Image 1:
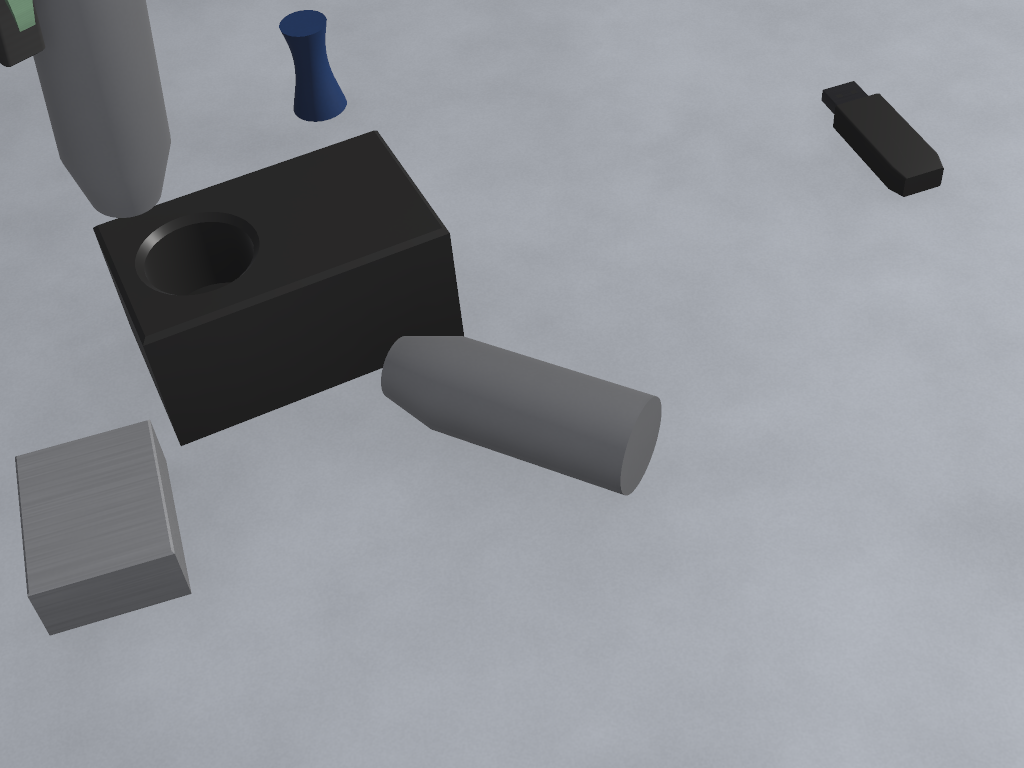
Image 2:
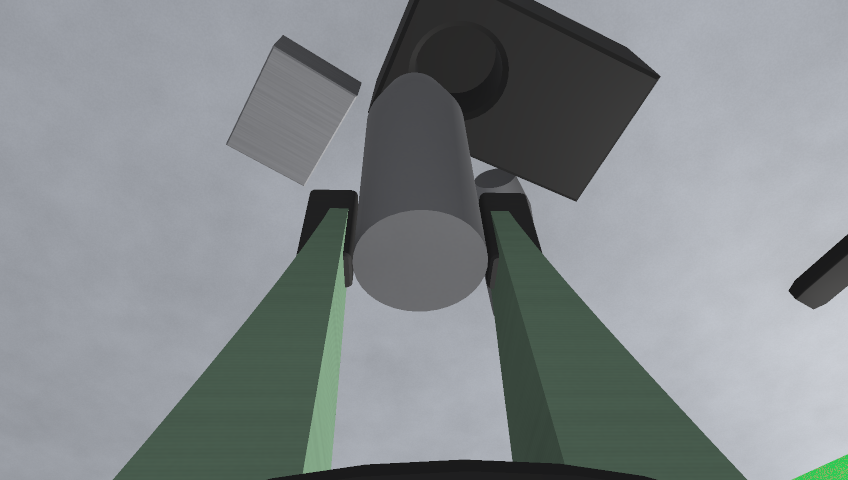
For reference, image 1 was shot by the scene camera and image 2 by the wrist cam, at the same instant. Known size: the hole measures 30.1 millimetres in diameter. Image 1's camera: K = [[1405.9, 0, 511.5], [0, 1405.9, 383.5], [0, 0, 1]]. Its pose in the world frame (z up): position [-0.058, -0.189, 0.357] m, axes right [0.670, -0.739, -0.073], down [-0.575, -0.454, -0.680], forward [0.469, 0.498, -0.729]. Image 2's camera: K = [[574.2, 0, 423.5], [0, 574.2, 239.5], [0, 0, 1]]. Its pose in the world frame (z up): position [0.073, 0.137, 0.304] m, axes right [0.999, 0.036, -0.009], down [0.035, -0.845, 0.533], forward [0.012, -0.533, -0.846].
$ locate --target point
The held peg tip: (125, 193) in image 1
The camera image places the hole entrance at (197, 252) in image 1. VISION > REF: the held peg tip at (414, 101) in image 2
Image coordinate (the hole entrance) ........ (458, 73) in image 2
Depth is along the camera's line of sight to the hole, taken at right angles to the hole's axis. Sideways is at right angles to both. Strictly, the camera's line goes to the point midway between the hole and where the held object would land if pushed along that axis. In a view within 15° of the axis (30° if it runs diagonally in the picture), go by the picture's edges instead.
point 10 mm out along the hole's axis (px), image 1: (188, 224)
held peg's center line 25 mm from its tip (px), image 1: (108, 115)
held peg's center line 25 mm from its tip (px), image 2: (416, 143)
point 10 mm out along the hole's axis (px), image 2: (459, 82)
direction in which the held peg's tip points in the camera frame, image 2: [-0.03, -0.63, 0.77]
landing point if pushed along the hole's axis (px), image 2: (416, 72)
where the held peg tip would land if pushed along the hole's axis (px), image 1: (156, 281)
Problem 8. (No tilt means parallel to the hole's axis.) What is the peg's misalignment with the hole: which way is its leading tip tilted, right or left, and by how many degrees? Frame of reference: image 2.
Left, 2 degrees
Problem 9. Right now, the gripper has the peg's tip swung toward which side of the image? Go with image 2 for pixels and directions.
Left
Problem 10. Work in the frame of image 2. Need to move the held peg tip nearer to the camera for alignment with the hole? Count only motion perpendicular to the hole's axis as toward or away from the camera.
no
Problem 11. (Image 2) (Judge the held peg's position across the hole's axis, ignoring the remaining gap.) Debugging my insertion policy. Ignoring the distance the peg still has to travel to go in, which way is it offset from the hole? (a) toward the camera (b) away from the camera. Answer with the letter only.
a
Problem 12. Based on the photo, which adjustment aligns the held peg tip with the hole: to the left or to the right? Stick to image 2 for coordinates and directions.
right
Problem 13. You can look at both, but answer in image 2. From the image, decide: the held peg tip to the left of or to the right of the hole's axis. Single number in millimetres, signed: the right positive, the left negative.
-14.2
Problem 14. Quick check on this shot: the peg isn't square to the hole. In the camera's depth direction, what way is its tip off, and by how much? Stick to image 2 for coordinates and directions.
Toward the camera, 7°
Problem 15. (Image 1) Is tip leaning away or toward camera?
away
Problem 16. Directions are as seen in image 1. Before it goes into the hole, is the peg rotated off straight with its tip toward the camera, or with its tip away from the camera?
It's rotated with its tip away from the camera.
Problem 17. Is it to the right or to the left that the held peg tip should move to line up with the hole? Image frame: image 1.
right
